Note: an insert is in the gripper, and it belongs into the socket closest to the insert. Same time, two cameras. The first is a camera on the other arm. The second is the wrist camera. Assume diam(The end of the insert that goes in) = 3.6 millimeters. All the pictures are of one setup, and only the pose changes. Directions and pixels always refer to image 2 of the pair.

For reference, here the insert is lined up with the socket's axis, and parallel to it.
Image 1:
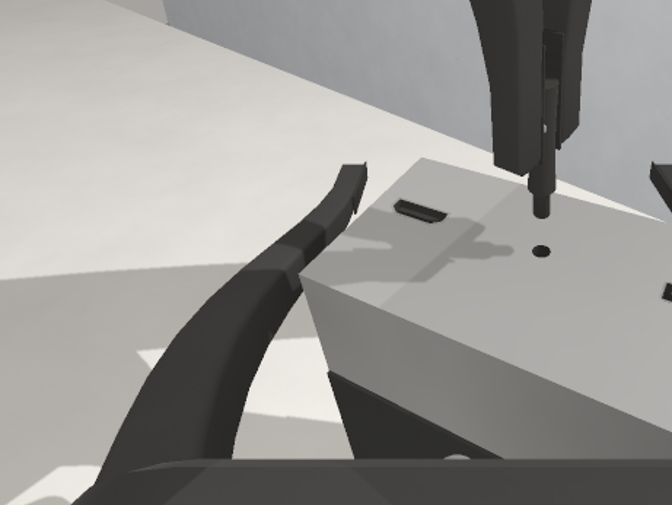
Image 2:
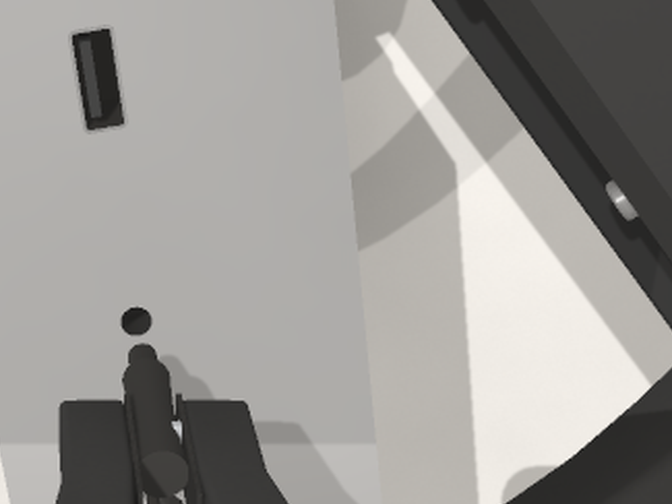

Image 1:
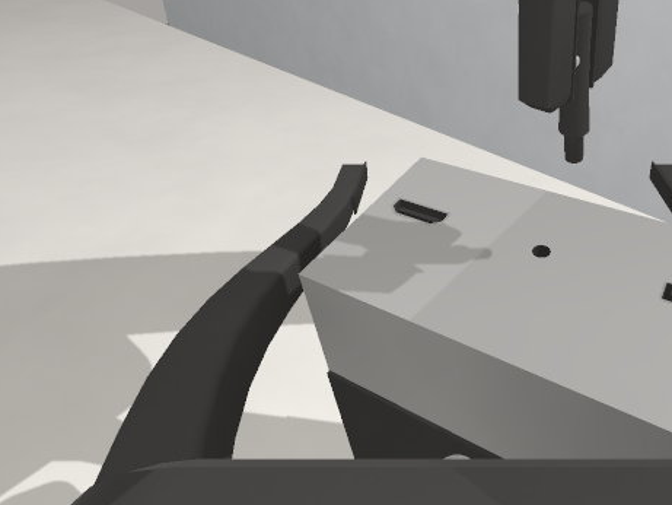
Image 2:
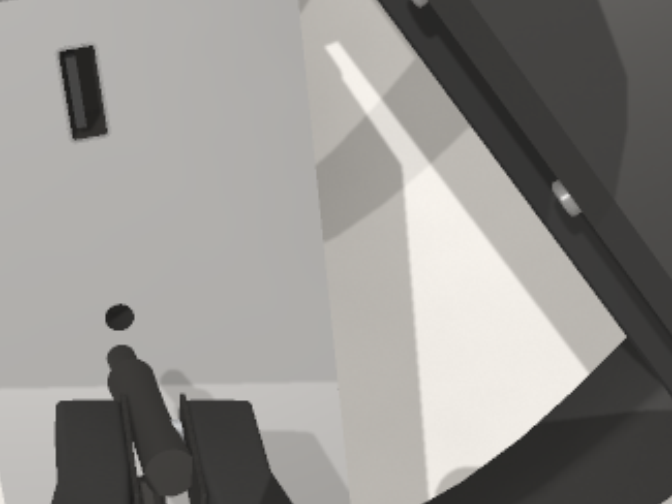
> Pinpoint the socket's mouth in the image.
x=119, y=317
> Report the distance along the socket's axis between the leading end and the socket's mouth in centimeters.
2.56 cm

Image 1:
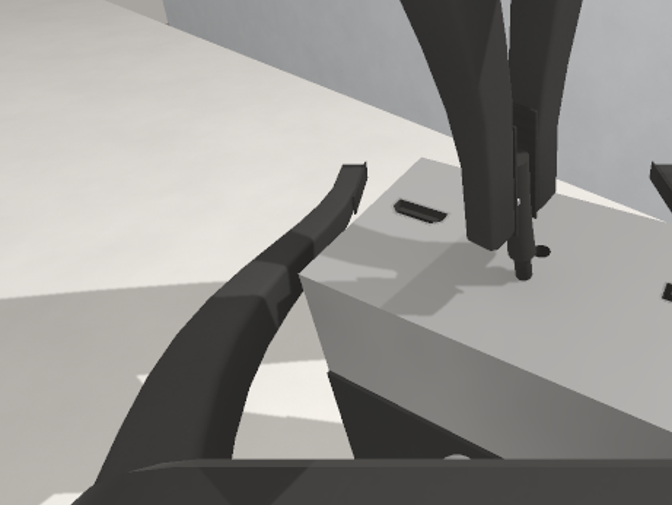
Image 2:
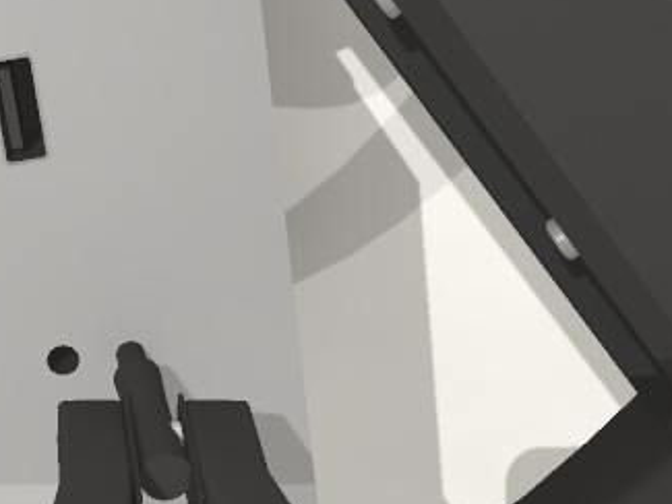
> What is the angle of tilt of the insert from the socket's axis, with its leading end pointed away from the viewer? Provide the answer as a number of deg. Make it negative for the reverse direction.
-2
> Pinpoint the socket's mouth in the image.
x=63, y=360
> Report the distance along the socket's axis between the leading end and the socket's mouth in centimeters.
0.03 cm

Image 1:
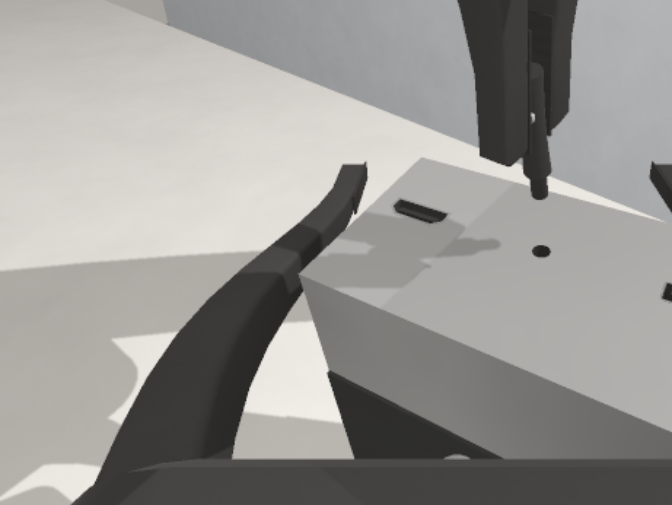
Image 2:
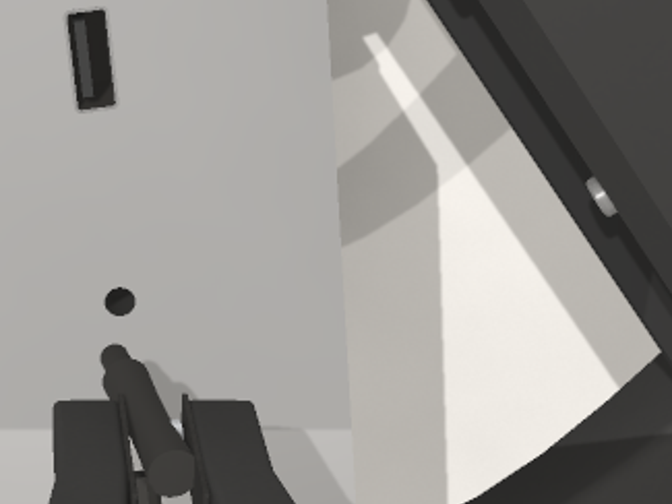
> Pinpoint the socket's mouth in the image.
x=119, y=301
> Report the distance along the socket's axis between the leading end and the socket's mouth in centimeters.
1.43 cm

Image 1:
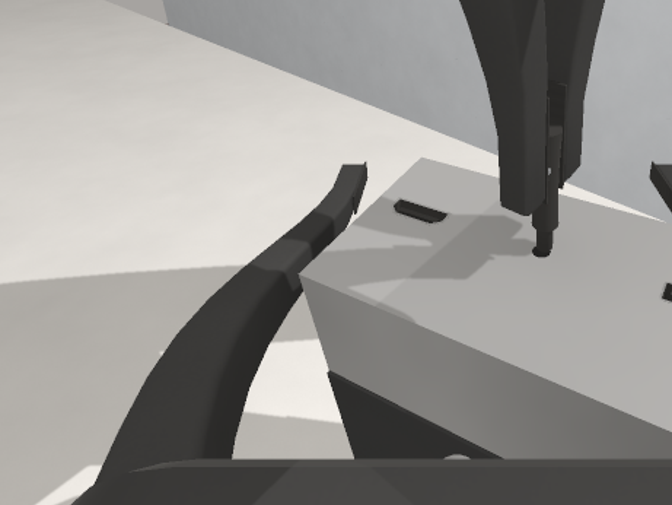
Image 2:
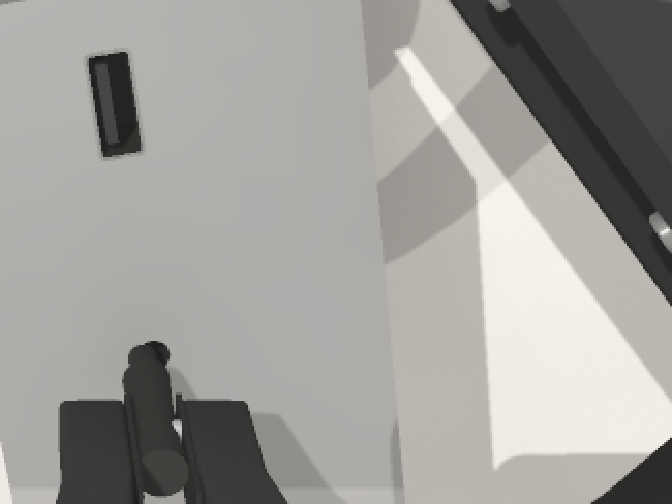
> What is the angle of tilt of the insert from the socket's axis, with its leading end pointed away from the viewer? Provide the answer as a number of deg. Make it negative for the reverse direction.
1
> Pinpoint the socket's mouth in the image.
x=153, y=355
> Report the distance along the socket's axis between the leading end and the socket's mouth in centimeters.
0.02 cm
